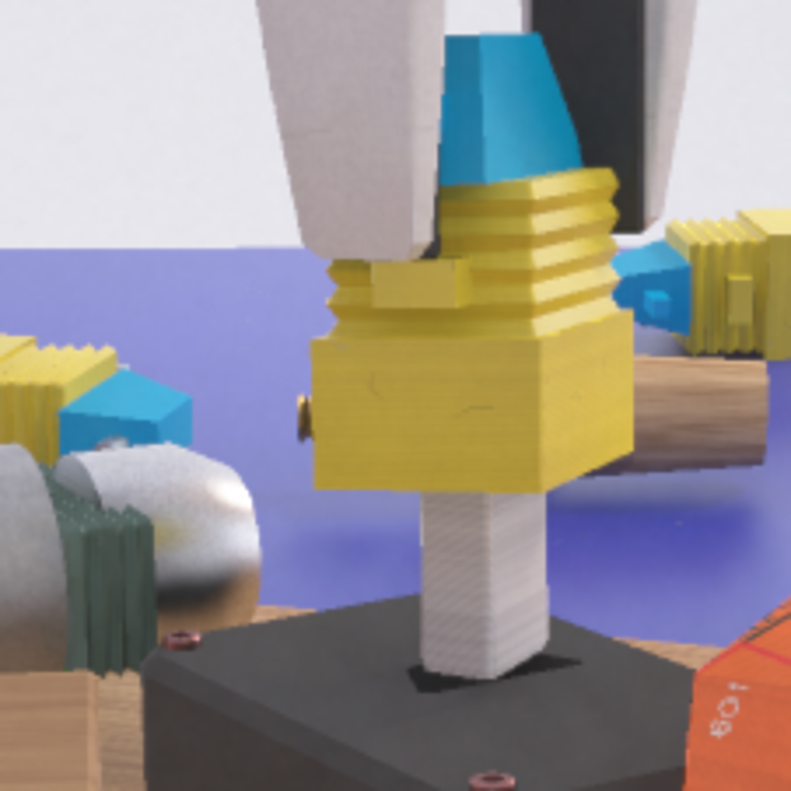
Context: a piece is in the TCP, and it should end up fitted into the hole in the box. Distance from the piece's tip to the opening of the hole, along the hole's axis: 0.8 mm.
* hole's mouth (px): [481, 668]
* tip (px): [480, 660]
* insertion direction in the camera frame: [0.04, 0.93, 0.36]
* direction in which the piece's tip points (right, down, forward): [0.04, 0.96, 0.27]
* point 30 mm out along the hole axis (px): [482, 378]
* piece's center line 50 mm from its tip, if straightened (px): [482, 166]
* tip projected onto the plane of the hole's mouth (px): [480, 668]
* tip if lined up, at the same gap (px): [481, 660]

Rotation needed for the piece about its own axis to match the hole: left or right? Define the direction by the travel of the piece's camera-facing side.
left

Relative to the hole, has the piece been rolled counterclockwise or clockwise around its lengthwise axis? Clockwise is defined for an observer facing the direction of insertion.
counterclockwise

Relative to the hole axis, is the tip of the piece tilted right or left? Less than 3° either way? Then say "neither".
neither

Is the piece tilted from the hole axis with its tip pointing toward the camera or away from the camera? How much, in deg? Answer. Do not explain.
toward, 5°

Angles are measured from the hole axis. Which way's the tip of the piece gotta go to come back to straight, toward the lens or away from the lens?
Away

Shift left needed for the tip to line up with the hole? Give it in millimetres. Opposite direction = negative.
-0.1
